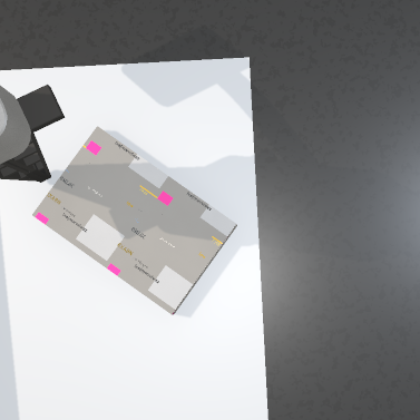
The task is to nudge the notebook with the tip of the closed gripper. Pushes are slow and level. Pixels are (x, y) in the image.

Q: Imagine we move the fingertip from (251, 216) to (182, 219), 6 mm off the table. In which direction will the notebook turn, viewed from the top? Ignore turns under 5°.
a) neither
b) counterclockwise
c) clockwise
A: c
